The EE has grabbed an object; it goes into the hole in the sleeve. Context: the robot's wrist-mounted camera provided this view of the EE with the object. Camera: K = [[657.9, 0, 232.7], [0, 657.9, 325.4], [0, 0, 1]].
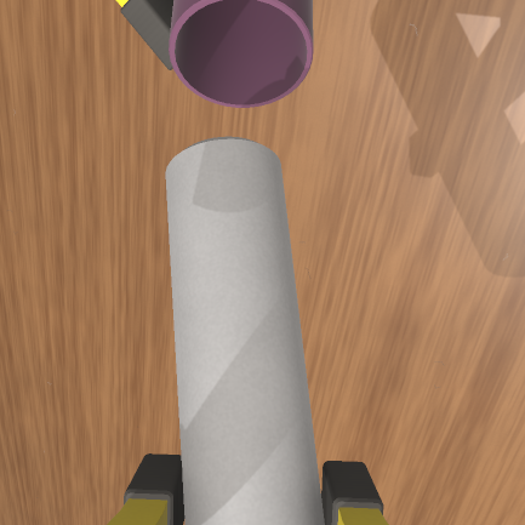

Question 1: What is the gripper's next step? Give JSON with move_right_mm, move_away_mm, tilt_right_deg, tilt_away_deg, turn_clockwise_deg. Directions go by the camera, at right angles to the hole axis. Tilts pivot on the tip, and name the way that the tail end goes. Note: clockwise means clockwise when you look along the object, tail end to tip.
{"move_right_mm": 2.8, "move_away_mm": -5.6, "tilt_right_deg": -7, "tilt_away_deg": -6, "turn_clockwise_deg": 0}
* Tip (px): [222, 165]
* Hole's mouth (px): [240, 56]
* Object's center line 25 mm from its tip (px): [231, 266]
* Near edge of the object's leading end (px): [224, 136]
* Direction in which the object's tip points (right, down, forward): [-0.08, -0.94, 0.32]
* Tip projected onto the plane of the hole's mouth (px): [228, 74]
